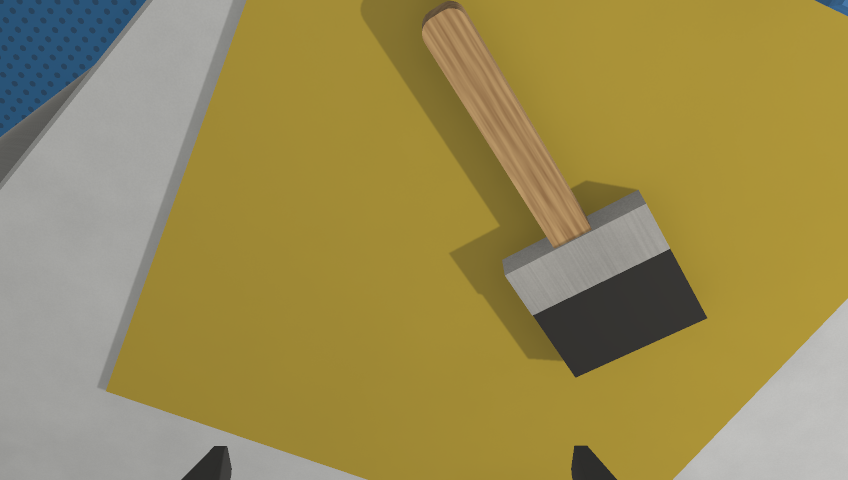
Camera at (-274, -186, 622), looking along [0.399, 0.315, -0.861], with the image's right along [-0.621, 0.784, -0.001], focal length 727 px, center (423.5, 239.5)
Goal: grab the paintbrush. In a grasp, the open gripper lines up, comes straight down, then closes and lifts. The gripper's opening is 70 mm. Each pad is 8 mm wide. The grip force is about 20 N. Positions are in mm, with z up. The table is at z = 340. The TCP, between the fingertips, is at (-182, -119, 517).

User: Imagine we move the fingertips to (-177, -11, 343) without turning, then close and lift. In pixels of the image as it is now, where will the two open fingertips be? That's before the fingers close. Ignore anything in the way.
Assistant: (516, 279) and (668, 278)

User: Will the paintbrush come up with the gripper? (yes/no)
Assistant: no
